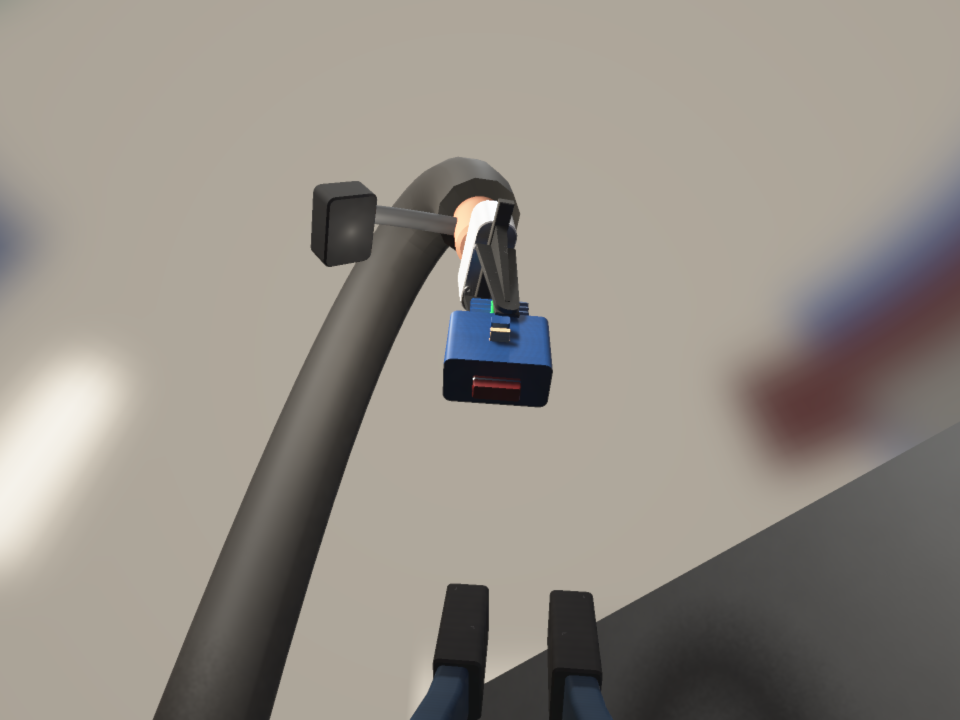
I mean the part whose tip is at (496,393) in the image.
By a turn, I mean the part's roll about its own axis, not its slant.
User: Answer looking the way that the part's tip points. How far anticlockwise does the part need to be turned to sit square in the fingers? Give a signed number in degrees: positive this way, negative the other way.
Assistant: 9
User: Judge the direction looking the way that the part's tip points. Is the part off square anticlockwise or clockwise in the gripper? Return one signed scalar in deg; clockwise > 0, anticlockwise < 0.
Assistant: 9
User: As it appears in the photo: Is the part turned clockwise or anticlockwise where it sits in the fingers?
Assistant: Anticlockwise
